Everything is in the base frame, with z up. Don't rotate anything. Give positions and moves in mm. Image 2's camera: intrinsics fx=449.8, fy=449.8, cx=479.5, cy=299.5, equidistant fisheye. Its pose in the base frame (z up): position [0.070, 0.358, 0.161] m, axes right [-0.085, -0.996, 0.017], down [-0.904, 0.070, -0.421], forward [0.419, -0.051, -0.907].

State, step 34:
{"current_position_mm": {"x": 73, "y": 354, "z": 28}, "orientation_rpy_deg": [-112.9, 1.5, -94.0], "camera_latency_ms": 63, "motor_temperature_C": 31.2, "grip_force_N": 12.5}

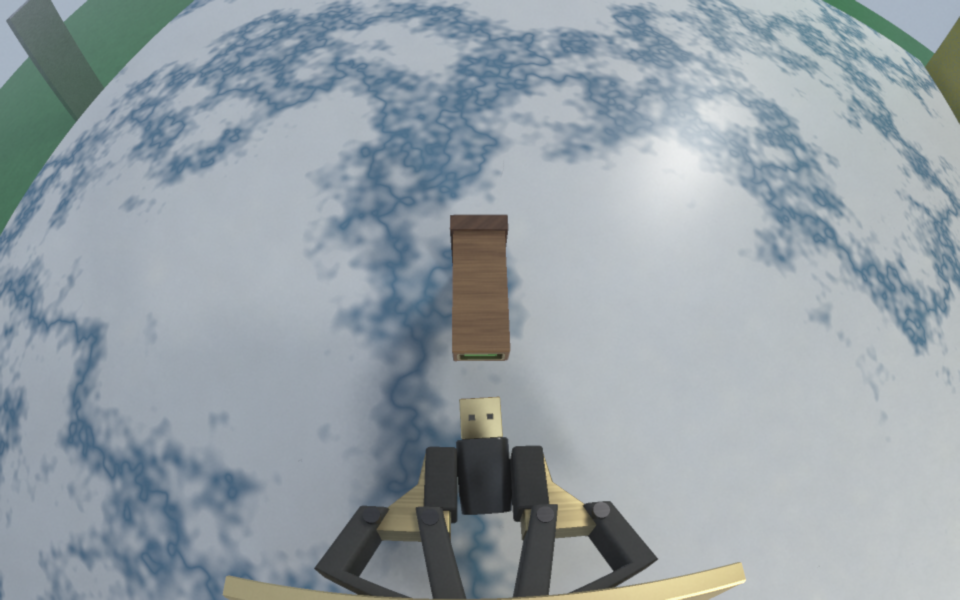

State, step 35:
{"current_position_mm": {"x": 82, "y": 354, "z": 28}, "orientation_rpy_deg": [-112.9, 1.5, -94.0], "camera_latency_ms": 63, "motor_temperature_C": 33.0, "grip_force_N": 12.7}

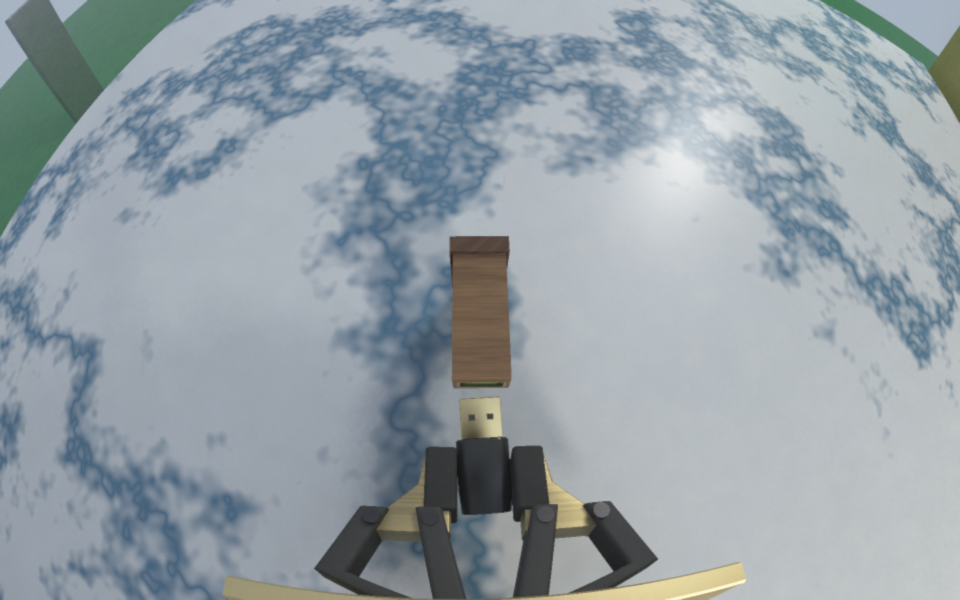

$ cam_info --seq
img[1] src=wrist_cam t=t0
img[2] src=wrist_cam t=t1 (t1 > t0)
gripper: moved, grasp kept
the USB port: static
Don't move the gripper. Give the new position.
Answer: {"x": 82, "y": 354, "z": 28}
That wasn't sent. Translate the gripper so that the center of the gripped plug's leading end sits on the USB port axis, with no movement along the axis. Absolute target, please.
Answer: {"x": 82, "y": 353, "z": 33}
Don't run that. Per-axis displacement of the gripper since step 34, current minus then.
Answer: {"x": 9, "y": 0, "z": 0}
